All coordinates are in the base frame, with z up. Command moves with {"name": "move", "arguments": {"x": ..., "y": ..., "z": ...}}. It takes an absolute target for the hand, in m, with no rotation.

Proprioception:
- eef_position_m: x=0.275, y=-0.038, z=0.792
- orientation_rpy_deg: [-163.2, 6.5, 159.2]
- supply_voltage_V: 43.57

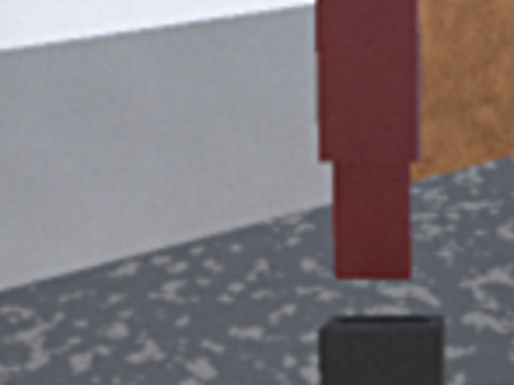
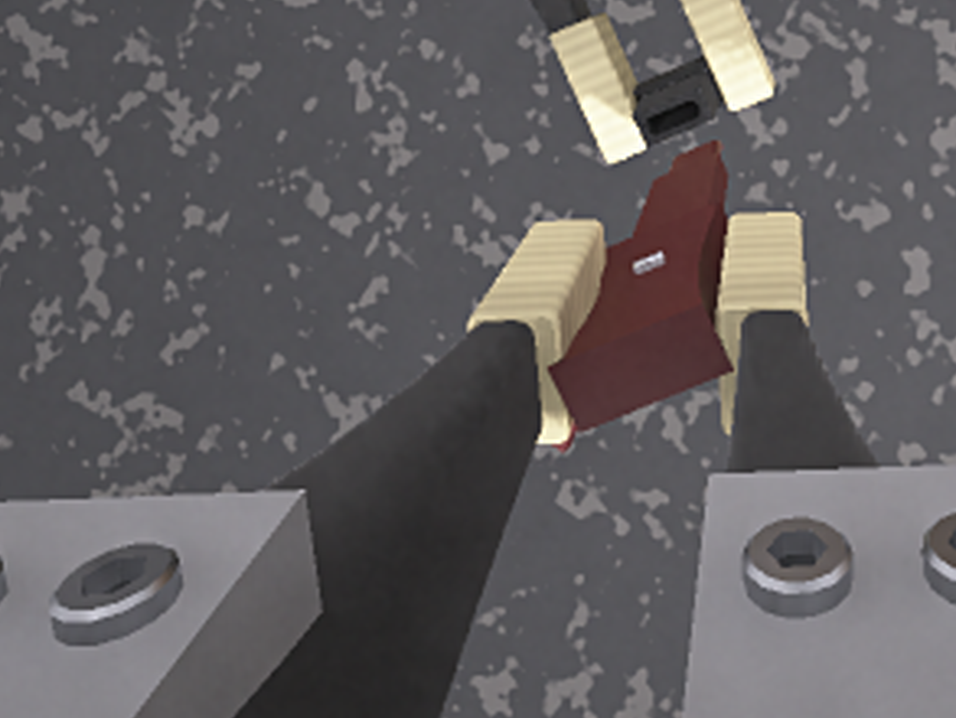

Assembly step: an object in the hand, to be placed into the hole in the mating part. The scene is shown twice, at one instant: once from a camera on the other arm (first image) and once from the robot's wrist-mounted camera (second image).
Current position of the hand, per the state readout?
x=0.275, y=-0.038, z=0.792

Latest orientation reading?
[-163.2, 6.5, 159.2]
